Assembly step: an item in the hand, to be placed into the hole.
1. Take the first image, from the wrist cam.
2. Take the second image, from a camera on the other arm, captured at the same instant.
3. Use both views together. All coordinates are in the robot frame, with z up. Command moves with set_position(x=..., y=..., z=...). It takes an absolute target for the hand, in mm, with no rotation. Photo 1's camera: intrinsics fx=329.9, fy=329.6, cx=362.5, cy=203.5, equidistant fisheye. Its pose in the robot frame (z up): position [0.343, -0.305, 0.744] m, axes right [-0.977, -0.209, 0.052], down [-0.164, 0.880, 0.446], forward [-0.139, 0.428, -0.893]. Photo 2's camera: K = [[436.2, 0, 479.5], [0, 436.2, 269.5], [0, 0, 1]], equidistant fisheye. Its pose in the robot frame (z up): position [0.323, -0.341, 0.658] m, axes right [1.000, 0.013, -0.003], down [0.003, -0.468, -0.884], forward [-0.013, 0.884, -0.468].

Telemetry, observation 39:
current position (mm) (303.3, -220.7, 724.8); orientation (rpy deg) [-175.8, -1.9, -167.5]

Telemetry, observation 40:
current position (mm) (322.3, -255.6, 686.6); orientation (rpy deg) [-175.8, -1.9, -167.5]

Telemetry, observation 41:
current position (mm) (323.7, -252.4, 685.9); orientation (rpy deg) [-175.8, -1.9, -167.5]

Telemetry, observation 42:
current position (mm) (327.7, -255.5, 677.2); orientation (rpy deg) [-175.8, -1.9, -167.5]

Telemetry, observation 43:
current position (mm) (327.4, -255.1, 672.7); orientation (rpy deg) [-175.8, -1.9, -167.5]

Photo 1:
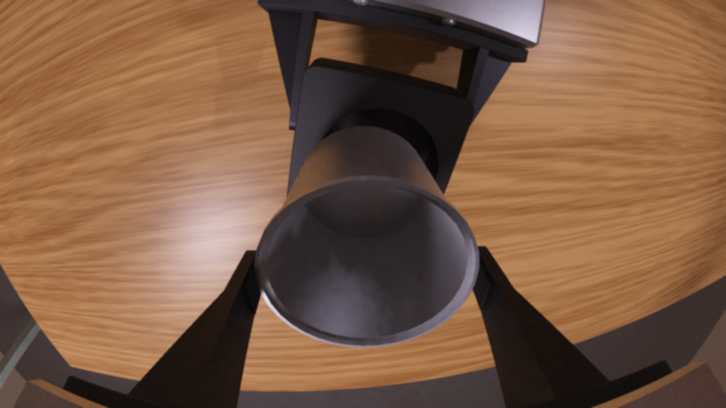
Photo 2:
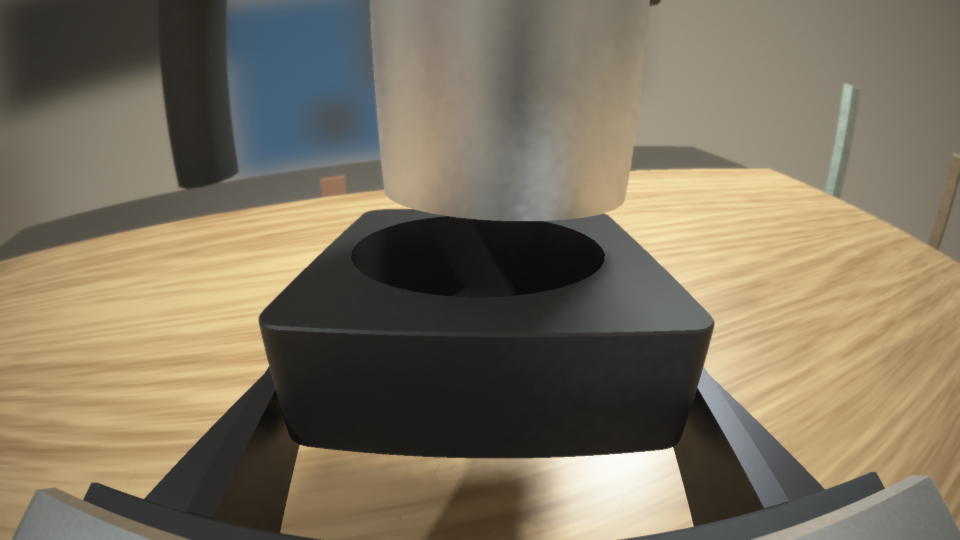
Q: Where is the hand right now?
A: (327.4, -255.1, 672.7)
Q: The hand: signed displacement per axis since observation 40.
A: (5.1, 0.5, -13.9)
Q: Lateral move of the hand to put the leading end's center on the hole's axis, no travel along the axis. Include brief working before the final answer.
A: Now at (327.4, -255.1, 672.7)
Move by (-5.2, -3.2, 0.4)
x: 327.4 - 5.2 = 322.2
y: -255.1 - 3.2 = -258.3
z: 672.7 + 0.4 = 673.1
Answer: set_position(x=322.2, y=-258.3, z=673.1)
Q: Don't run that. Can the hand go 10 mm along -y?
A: set_position(x=327.4, y=-265.1, z=672.7)
